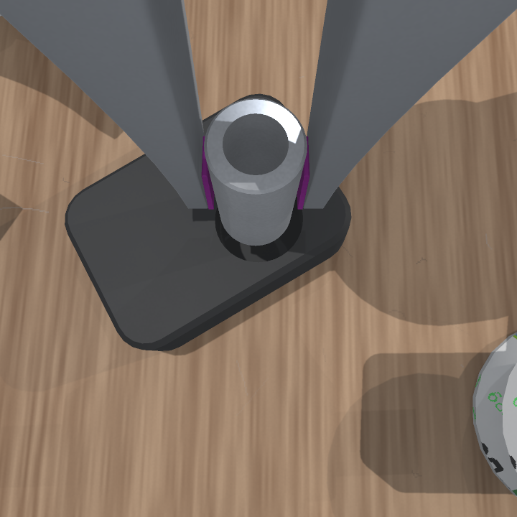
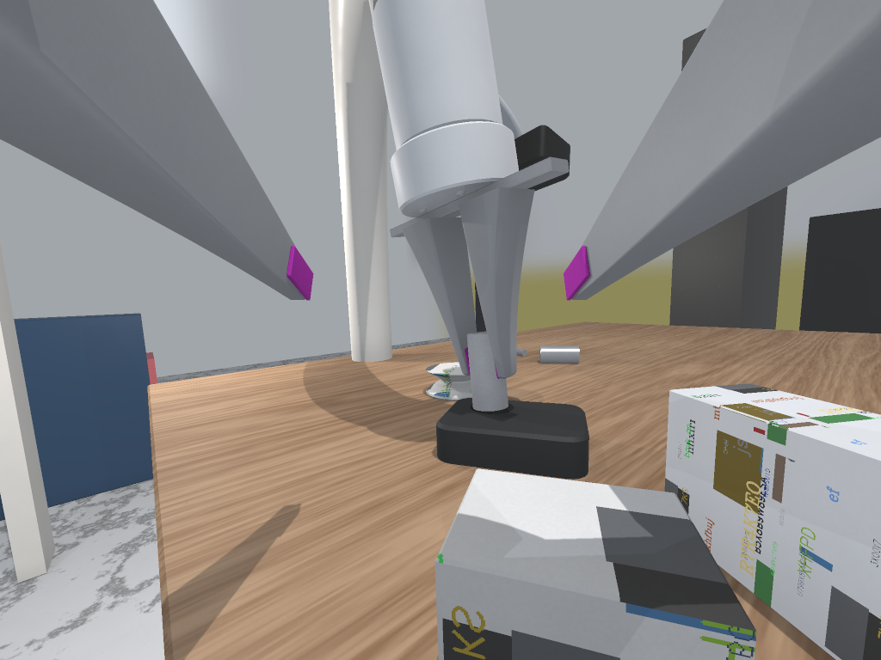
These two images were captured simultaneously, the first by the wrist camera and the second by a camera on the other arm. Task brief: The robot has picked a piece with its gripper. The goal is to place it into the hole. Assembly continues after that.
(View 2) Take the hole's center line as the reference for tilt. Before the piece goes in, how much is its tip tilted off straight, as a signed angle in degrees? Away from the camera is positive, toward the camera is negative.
-3°

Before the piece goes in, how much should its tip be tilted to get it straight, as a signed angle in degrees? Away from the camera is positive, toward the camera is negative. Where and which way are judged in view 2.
+3°

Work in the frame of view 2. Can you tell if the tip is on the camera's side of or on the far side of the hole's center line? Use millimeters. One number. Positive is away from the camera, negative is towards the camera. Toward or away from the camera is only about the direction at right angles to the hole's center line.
-2.4

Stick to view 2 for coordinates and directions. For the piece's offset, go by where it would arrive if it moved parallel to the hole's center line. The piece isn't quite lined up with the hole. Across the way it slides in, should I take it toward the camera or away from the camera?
away

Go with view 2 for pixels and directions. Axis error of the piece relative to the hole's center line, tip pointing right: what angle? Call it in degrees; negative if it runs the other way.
4
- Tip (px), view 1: [255, 210]
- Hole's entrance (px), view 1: [258, 218]
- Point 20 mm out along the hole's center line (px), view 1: [253, 198]
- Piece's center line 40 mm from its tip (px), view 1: [255, 160]
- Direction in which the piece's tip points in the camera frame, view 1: [0.00, 0.20, 0.98]
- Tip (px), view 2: [490, 406]
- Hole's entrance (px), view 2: [491, 407]
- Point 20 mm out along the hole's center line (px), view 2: [491, 377]
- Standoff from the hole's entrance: 1.1 mm
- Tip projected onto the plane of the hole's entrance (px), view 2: [490, 408]
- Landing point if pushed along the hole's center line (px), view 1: [255, 211]
